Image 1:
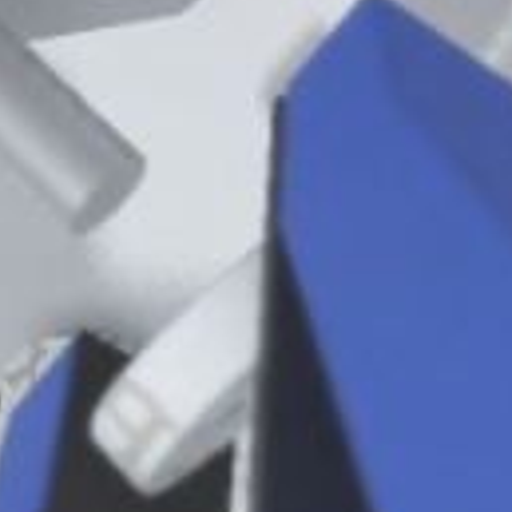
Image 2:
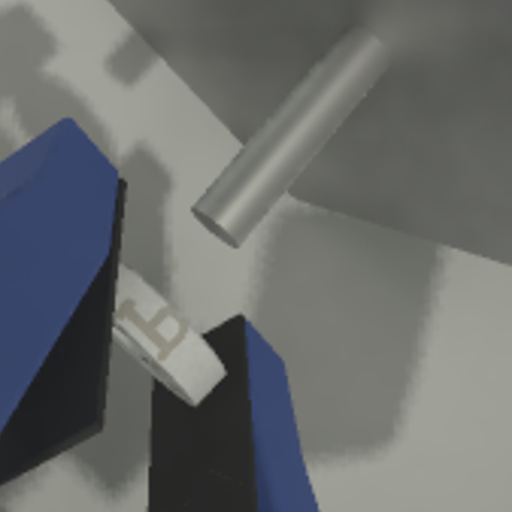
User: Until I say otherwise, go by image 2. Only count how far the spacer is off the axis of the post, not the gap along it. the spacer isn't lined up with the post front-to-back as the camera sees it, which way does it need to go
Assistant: back, away from the camera

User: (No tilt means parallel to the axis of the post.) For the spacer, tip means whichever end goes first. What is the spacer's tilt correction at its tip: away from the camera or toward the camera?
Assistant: The tip needs 1.9° toward the camera.

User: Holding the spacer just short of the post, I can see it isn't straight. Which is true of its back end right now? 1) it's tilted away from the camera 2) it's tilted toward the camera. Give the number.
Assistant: 2

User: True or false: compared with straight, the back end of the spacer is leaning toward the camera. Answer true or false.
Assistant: true

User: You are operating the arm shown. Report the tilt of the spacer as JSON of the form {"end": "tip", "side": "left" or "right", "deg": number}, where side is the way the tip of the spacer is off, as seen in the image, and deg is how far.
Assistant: {"end": "tip", "side": "right", "deg": 3.8}

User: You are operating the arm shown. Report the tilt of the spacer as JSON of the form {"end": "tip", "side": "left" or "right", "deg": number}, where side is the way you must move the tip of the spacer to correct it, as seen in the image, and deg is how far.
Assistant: {"end": "tip", "side": "left", "deg": 3.8}
